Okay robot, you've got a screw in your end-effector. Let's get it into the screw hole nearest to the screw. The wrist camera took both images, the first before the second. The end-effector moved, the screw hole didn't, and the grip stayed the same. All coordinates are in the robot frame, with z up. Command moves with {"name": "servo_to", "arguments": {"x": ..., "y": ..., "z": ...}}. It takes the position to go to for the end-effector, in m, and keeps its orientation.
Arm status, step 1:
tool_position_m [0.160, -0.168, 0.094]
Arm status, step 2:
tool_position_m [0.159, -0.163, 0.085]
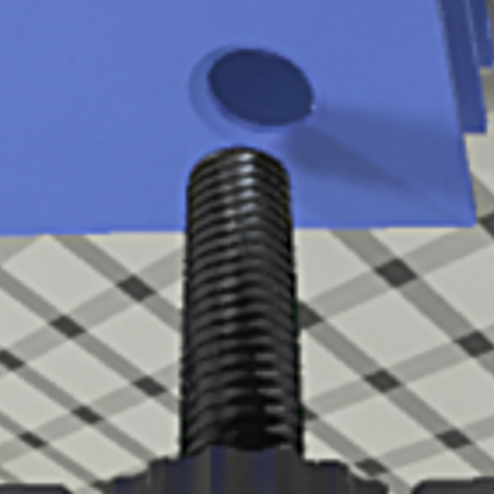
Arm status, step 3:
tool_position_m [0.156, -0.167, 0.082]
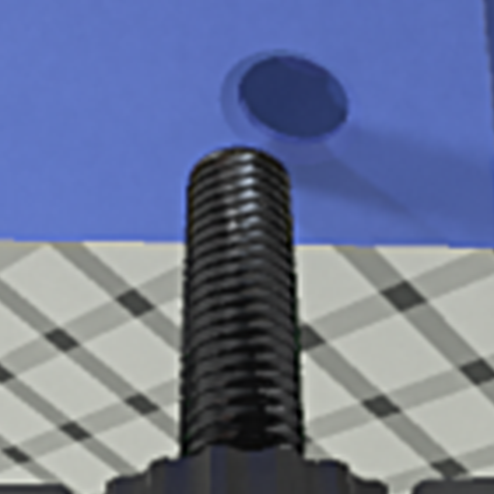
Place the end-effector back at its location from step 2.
{"name": "servo_to", "arguments": {"x": 0.159, "y": -0.163, "z": 0.085}}
